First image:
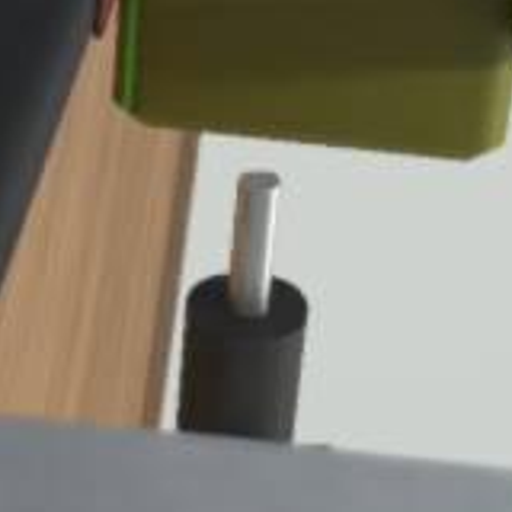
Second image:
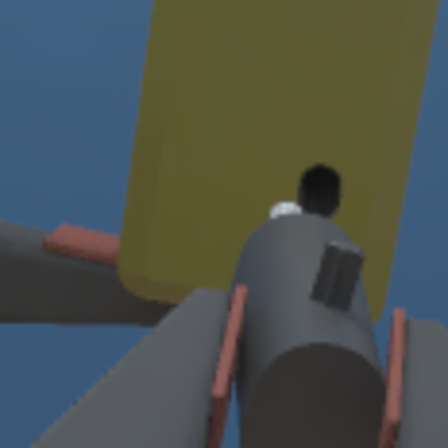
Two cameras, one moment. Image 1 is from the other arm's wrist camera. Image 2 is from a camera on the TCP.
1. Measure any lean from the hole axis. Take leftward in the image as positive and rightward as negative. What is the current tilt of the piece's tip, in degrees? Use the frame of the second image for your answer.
6°

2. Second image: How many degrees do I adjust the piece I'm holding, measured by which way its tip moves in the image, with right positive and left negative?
6°

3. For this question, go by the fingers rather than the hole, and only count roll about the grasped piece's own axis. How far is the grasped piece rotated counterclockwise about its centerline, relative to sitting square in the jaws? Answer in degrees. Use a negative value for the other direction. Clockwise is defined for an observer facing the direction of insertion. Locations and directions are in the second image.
-9

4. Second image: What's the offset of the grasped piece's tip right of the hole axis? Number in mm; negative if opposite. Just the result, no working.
-2.2

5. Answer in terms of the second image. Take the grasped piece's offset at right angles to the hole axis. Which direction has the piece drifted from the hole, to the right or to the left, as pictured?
It has drifted to the left.

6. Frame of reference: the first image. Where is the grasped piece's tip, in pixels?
(259, 179)

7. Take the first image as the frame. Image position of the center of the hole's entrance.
(271, 58)

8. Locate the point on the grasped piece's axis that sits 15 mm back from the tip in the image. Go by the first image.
(246, 313)

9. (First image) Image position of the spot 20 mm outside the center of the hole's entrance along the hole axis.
(251, 257)

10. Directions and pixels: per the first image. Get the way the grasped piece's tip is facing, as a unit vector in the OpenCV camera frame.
[0.10, -0.81, -0.58]

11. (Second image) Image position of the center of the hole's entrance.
(319, 192)

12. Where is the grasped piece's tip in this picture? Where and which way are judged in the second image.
(284, 225)

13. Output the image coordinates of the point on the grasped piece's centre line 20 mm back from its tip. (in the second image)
(297, 313)

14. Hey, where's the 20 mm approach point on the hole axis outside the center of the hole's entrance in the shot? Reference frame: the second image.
(307, 269)

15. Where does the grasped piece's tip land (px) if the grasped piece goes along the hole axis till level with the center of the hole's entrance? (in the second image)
(291, 186)

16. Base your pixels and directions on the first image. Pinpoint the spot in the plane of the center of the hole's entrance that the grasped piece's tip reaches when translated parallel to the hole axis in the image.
(270, 71)

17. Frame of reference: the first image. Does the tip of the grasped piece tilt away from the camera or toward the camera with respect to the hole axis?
toward

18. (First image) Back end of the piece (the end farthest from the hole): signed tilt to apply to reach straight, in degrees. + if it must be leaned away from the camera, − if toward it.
-6°
